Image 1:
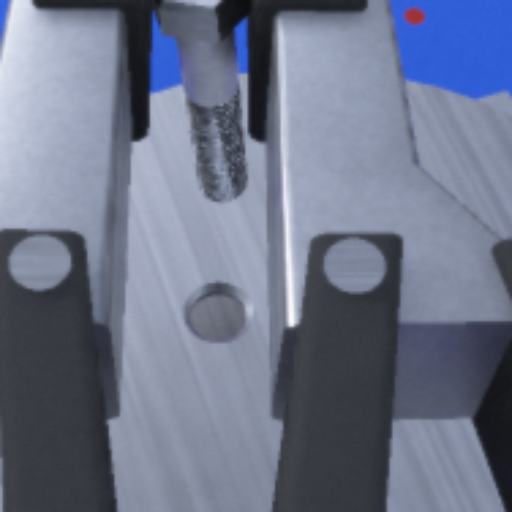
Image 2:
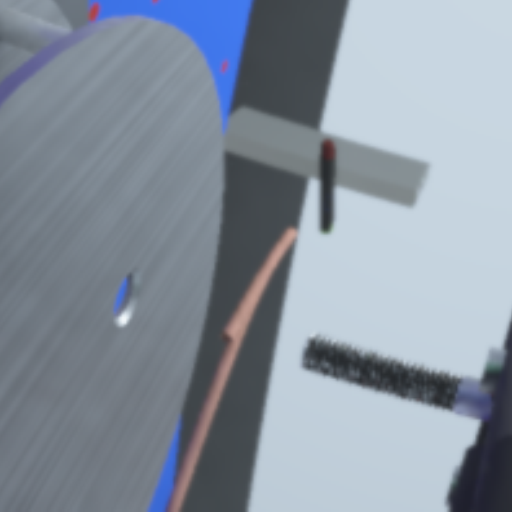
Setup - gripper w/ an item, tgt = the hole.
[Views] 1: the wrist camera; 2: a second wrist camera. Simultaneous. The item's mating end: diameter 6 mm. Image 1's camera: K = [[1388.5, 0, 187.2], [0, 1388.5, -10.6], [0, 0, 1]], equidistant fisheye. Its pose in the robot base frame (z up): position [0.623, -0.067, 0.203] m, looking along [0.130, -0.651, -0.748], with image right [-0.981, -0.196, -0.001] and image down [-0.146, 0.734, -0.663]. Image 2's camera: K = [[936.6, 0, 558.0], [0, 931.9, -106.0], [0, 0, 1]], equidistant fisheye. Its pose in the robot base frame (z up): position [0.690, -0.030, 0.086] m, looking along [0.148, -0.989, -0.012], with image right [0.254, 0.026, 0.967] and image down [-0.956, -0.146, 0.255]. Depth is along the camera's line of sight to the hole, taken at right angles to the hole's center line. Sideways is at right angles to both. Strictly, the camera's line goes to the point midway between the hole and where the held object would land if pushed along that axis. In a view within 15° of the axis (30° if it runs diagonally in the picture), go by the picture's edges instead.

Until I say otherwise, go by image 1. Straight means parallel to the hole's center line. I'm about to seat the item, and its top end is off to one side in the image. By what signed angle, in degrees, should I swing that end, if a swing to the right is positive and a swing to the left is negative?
4°
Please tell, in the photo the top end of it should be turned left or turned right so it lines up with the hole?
right
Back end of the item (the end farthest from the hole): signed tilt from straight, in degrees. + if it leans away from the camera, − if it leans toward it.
-7°
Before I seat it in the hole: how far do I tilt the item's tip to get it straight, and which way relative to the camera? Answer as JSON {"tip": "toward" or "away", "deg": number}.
{"tip": "toward", "deg": 7}
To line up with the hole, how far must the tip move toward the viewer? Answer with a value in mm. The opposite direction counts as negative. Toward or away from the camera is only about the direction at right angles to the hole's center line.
3.0
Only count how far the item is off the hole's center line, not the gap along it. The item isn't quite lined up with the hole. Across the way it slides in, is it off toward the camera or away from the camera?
away
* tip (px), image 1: [222, 181]
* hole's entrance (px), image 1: [218, 312]
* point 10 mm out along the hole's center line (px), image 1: [219, 275]
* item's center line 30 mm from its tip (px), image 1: [206, 43]
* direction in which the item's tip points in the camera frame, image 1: [0.07, 0.57, 0.82]
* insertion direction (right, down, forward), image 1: [0.00, 0.66, 0.75]
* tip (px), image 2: [308, 350]
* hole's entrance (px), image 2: [128, 297]
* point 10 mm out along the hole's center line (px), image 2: [190, 321]
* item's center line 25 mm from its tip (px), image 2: [477, 398]
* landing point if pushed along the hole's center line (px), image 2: [136, 289]
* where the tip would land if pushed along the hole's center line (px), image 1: [218, 293]
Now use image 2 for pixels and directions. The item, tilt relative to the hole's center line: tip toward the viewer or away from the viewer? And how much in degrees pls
away, 8 degrees
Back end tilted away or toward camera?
toward
